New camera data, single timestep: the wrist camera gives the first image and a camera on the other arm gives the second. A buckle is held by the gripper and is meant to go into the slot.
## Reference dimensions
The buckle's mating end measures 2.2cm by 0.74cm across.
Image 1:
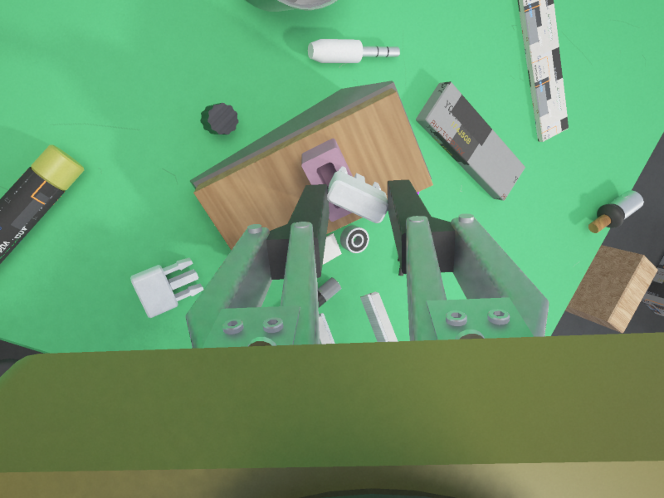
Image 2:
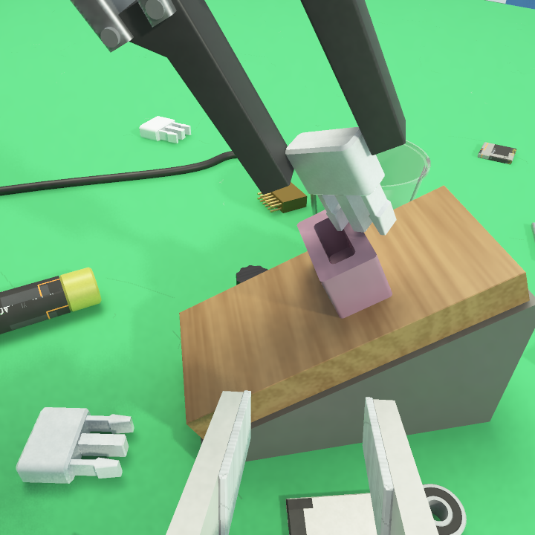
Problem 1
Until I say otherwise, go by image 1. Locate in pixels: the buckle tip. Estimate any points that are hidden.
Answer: [357, 181]

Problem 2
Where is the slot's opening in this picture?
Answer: [333, 186]

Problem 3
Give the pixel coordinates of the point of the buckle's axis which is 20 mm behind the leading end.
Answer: [357, 193]

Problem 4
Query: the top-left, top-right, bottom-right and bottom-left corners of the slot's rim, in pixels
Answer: [315, 169], [331, 161], [351, 202], [335, 209]

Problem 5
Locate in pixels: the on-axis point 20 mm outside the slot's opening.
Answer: [336, 200]

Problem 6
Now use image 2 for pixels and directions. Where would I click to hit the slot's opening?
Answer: [333, 238]

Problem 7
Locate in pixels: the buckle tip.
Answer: [365, 225]

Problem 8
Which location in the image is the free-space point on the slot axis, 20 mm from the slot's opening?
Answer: [312, 193]

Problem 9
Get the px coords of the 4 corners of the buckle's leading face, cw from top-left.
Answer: [348, 215], [397, 219], [385, 235], [336, 230]

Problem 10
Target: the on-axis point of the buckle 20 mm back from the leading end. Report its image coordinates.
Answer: [340, 176]

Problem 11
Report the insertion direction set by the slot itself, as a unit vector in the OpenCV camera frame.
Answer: [0.41, 0.66, 0.62]

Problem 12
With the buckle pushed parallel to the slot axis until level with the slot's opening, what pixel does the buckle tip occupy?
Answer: [366, 227]

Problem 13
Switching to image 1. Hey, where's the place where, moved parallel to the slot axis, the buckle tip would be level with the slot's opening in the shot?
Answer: [356, 180]

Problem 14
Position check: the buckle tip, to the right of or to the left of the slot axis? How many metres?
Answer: right, 0.0114 m

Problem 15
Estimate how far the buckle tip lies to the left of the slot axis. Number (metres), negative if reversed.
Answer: -0.0114

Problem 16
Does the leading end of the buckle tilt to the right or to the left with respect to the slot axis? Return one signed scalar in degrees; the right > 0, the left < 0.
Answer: 5

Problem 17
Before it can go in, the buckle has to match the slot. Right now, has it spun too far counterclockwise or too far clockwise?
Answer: counterclockwise

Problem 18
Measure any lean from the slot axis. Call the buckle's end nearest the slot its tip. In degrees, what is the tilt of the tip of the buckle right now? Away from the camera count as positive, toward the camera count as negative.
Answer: +4°

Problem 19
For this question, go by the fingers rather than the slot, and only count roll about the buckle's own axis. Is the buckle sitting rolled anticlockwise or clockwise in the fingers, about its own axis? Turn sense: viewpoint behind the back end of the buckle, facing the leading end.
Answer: clockwise

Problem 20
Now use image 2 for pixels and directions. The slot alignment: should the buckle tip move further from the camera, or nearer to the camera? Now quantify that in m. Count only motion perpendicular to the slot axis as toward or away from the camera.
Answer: further, 0.0019 m

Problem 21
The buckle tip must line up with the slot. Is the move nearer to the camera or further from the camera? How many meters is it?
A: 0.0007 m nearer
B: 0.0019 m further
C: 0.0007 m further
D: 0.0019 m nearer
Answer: B
